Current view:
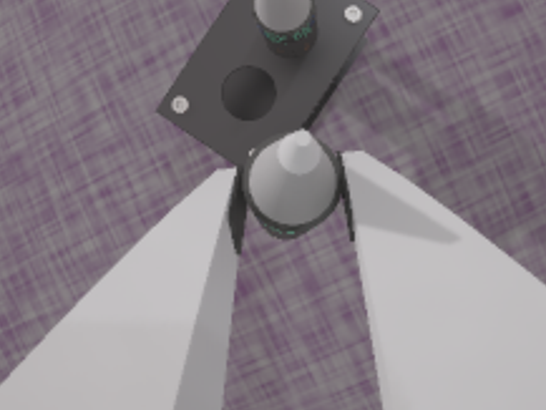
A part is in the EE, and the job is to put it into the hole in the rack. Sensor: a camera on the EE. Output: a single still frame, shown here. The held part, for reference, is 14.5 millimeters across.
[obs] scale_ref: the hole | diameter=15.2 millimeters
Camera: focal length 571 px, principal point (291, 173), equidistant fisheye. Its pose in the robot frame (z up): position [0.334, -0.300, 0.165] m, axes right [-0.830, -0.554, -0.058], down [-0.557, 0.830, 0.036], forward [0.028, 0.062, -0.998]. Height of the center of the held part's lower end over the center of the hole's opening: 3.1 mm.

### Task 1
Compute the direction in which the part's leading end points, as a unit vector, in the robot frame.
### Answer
[-0.03, 0.19, -0.98]
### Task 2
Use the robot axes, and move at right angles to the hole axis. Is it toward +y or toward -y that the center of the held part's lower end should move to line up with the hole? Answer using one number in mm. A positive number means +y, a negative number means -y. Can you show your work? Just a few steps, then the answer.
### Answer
Move to the right ≈ -10.3 mm, along [-0.83, -0.56, 0.00]
Move toward the bottom of the picture ≈ -32.4 mm, along [-0.56, 0.83, 0.00]
y: -10.3 × -0.56 + -32.4 × 0.83 = -21.1 mm
Final answer: -21.1
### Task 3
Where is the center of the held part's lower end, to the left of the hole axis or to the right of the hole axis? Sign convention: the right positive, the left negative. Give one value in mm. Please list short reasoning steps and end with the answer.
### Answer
Leading end at (285, 213), hole at (248, 93)
Gap along the axis ≈ 3.1 mm
Pushed straight in, it lands at (286, 212)
Its miss has a component of 37.7 px to the right
Scale that way ≈ 3.68 px/mm
Offset = 37.7 / 3.68 = 10.2 mm
Final answer: +10.2
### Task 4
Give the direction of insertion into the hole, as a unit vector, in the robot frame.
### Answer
[0.00, 0.00, -1.00]
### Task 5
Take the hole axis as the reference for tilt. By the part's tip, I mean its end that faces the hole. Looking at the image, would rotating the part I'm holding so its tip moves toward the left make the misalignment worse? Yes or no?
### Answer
Yes
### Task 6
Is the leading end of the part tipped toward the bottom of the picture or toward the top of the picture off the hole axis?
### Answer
down
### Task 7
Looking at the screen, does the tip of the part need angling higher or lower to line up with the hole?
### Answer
Higher
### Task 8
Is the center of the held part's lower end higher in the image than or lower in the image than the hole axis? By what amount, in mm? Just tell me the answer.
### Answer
32.4 mm lower
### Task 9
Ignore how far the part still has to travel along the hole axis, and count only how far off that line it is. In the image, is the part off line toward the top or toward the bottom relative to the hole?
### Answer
Toward the bottom
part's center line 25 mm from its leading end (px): (287, 206)
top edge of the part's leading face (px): (285, 190)
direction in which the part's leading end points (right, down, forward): [-0.03, 0.13, 0.99]
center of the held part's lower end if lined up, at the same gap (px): (247, 91)
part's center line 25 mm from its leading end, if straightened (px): (277, 225)
